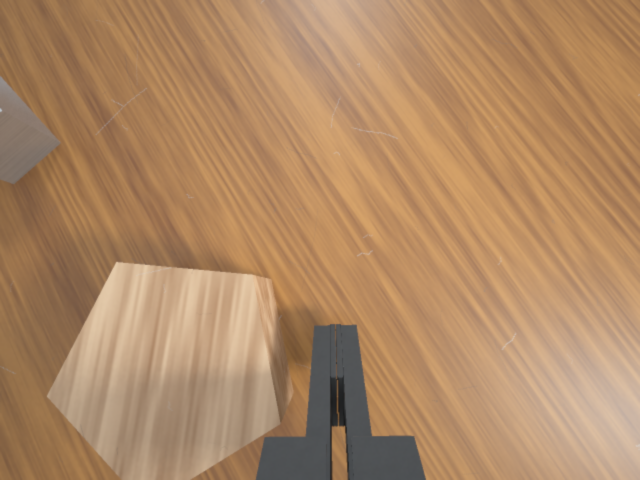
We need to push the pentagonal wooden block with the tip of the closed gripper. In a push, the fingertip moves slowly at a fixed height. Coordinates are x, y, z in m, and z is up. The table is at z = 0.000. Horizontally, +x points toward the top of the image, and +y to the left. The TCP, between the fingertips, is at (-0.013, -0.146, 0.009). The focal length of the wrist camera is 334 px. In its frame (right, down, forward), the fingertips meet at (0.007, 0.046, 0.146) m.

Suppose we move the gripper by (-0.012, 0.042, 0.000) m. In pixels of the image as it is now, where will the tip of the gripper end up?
(240, 374)

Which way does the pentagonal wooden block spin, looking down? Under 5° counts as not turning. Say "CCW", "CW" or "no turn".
CW
